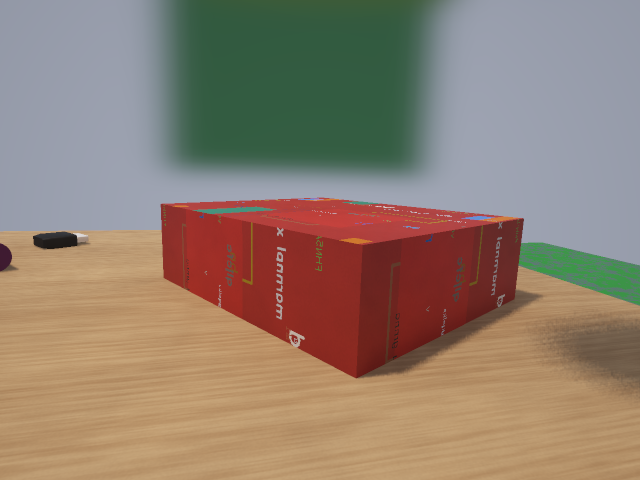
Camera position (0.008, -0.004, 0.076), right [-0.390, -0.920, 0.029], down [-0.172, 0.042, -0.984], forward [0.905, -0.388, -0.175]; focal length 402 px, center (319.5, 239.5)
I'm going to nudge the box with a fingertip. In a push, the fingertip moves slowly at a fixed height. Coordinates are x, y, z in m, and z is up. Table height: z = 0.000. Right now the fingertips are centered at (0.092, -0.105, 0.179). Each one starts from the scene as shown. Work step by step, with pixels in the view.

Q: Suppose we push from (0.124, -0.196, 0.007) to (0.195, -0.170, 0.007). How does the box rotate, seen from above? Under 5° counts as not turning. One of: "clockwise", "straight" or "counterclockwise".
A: Center of mass: (332, 250)
Path: (592, 323) to (447, 287)
Looking along the push, its line passes 0.041 m right of the center of mass.
Pushing on the right turns it counterclockwise.
Answer: counterclockwise

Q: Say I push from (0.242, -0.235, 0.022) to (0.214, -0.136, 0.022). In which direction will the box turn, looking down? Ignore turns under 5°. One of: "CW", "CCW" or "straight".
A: Center of mass: (332, 250)
Path: (476, 244) to (385, 259)
Looking along the push, its line passes 0.029 m left of the center of mass.
Pushing on the left turns it clockwise.
Answer: CW
